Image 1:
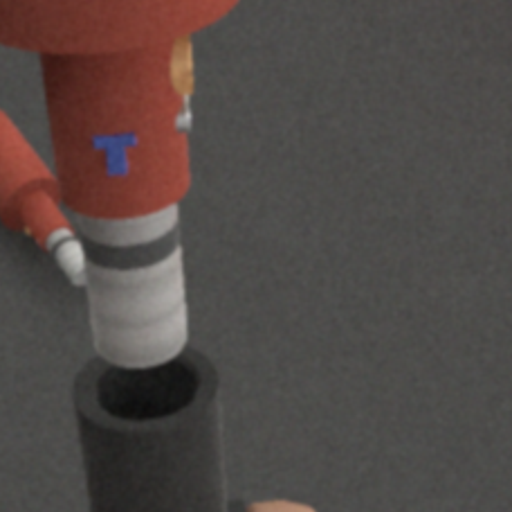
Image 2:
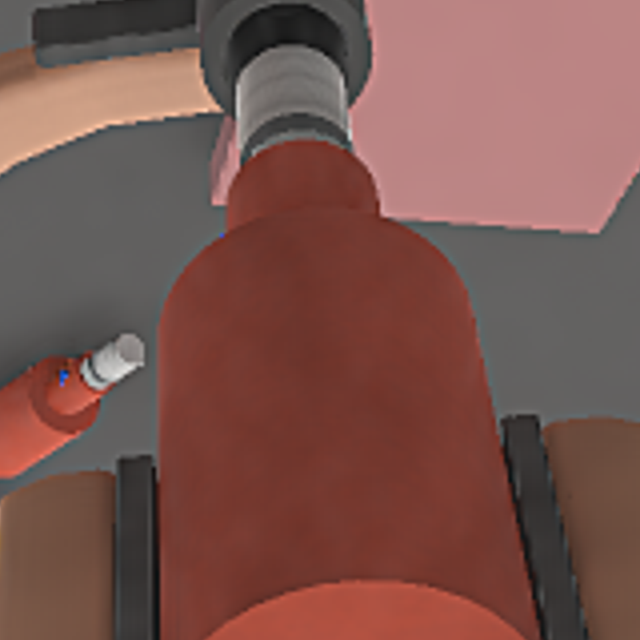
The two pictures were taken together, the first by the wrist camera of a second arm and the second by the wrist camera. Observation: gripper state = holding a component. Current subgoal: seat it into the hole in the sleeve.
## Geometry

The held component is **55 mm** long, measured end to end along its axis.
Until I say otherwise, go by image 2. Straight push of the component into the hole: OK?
Yes. It's lined up and straight, so guide it straight in.
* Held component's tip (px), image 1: [140, 340]
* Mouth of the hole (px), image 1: [145, 384]
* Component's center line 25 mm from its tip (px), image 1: [106, 21]
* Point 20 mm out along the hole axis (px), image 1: [120, 151]
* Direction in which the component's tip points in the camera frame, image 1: [0.08, 0.79, 0.61]
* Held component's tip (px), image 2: [290, 91]
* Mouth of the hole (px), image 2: [286, 59]
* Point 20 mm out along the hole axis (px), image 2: [304, 229]
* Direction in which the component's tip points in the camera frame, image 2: [-0.05, -0.54, 0.84]
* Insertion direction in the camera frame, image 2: [-0.05, -0.54, 0.84]
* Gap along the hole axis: 4 mm
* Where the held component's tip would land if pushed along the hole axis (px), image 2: [286, 59]
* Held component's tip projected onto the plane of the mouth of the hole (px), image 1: [145, 384]
